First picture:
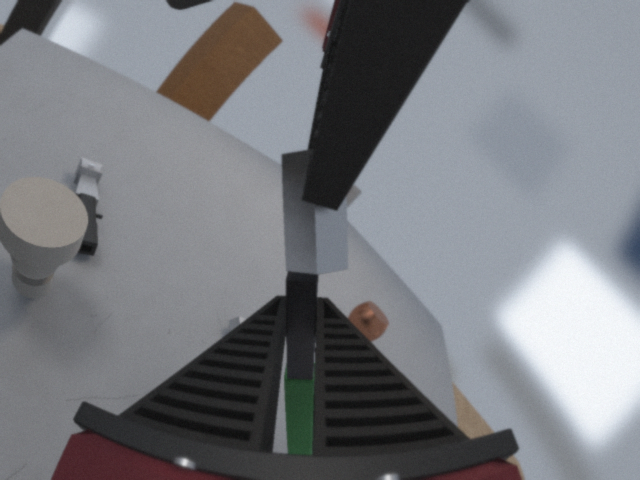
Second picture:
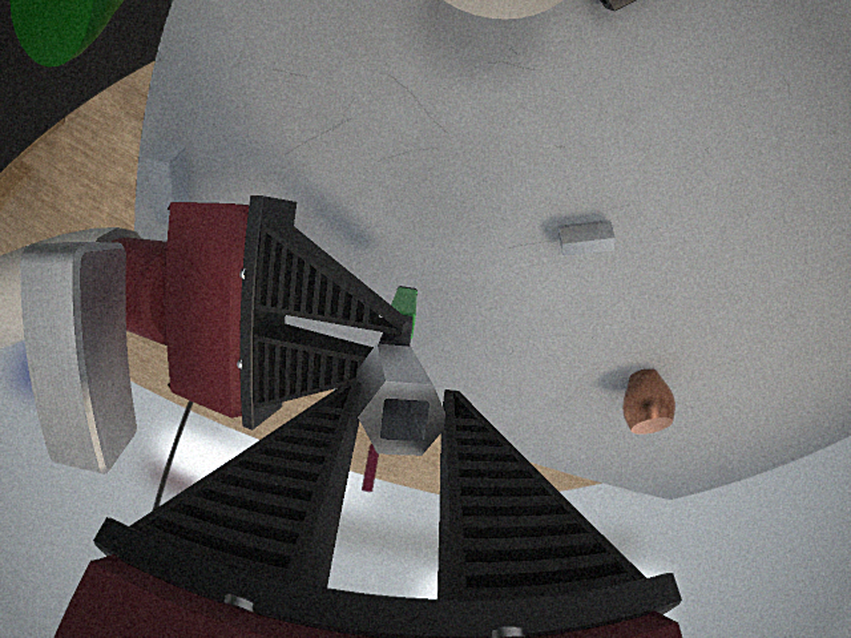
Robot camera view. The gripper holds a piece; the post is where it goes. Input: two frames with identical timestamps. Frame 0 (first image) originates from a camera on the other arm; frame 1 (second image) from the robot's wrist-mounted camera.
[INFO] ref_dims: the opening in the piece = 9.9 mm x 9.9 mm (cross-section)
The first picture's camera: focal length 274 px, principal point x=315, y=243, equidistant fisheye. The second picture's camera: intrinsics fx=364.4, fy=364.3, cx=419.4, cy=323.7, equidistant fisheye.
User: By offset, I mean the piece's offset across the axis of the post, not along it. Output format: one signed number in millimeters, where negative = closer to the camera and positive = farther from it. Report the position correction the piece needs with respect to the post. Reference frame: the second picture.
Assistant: -4.2
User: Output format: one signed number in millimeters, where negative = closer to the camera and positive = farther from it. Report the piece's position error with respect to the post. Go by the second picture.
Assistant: 4.2
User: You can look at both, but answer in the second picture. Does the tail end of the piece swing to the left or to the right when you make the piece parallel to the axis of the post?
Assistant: Left
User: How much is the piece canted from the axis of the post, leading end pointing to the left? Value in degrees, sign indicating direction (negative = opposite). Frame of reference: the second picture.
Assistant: 8.9
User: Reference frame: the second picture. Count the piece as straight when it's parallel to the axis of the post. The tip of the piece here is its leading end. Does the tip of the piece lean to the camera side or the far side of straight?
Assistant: It leans to the far side, by 5.0°.
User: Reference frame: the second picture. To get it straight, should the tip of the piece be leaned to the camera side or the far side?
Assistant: Lean it 5.0° to the camera side.
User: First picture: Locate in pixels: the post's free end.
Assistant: x=302, y=274
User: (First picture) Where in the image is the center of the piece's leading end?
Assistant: x=317, y=266
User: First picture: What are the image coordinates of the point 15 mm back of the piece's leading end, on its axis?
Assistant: x=315, y=216
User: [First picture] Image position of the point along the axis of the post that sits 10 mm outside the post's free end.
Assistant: x=303, y=243
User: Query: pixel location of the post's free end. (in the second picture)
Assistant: x=392, y=356
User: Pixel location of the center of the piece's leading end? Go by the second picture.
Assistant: x=390, y=372
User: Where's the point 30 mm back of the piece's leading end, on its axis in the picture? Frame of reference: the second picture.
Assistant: x=402, y=414
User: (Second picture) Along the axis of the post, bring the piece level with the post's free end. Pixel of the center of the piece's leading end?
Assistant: x=391, y=369
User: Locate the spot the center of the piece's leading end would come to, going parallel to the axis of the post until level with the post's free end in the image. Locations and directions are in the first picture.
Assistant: x=316, y=275
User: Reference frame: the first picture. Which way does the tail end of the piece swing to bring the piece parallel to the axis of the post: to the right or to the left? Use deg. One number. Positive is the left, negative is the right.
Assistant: -4.1
